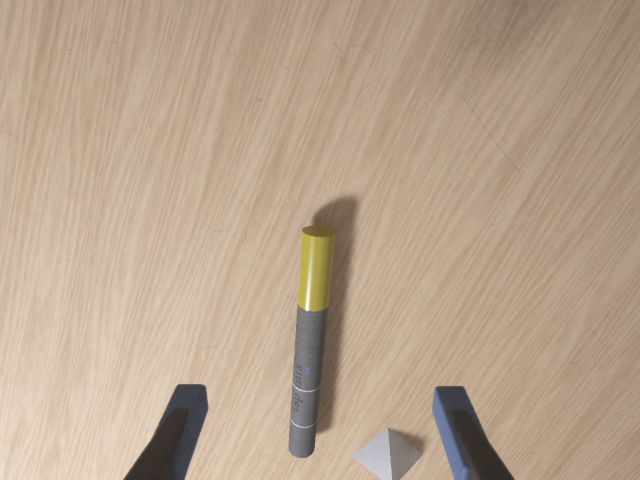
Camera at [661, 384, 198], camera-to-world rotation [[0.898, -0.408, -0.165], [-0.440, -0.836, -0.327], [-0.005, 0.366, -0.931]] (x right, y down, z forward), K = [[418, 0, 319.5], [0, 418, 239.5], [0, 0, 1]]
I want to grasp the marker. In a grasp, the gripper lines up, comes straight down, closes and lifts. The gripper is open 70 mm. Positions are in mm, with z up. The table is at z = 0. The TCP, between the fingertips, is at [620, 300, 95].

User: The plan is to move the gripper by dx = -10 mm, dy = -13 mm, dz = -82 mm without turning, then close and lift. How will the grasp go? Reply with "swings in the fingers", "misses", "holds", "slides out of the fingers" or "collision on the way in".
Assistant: slides out of the fingers

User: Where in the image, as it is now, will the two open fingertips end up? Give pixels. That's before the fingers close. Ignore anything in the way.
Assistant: [245, 306] and [383, 307]
